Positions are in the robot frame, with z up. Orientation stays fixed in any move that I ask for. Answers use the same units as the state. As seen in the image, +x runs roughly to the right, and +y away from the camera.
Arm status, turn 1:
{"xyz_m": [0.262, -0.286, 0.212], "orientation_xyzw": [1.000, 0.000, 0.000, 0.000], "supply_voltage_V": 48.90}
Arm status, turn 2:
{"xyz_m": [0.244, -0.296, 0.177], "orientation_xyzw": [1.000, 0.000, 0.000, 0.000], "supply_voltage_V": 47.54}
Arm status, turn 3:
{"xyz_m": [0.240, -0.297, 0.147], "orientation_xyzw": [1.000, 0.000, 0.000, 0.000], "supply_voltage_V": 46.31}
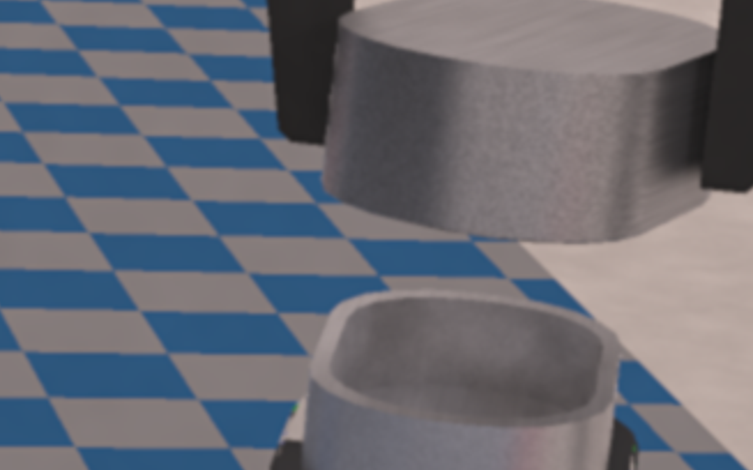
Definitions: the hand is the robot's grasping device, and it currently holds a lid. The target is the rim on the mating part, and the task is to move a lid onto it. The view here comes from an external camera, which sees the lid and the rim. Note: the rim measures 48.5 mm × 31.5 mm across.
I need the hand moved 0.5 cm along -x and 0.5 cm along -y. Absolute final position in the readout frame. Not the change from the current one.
[0.235, -0.302, 0.147]
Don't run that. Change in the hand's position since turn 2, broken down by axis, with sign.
[-0.004, -0.001, -0.030]
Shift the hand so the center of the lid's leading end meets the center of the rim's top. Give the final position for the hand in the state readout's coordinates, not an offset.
[0.238, -0.322, 0.135]
